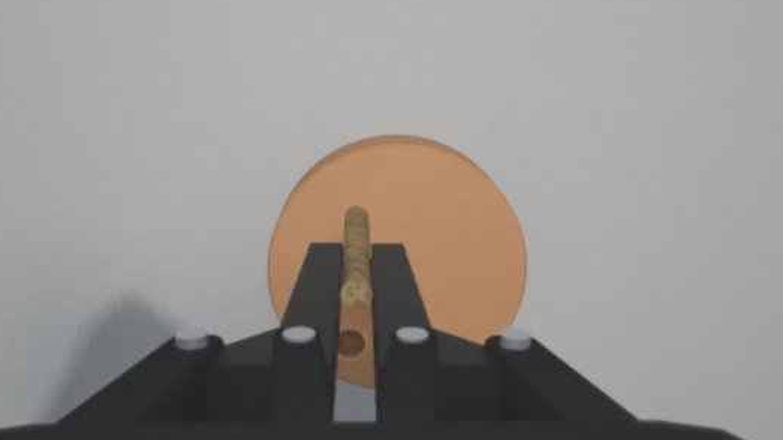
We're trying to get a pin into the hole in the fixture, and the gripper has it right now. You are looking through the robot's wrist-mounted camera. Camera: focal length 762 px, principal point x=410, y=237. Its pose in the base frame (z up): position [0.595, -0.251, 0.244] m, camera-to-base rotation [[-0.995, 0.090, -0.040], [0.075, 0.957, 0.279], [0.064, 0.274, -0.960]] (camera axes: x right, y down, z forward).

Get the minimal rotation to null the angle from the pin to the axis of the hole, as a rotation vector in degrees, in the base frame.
[4, 0, 0]
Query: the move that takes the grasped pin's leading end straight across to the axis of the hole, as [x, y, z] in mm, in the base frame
[5.5, 36.7, 0.0]
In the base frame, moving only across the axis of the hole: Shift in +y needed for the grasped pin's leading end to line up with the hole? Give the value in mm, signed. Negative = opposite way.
37
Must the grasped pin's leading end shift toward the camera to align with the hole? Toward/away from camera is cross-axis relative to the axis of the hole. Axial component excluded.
No
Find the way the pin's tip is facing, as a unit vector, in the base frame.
[0.00, -0.07, -1.00]
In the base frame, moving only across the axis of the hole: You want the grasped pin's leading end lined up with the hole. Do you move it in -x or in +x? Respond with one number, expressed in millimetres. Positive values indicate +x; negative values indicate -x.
5
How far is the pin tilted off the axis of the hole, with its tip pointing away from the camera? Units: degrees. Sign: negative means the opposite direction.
-4
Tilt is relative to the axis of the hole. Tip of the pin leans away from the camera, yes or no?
No
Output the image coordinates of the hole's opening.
x=349, y=344
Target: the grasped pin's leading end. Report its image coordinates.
x=356, y=217
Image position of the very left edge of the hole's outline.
x=334, y=344
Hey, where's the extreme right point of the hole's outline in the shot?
x=364, y=344
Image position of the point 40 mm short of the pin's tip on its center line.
x=356, y=278
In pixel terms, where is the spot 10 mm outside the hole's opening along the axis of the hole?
x=349, y=359
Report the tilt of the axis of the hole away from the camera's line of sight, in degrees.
24 degrees
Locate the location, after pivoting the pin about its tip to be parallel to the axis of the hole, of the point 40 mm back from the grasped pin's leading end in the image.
x=356, y=265
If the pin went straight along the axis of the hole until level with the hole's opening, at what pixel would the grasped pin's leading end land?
x=357, y=213
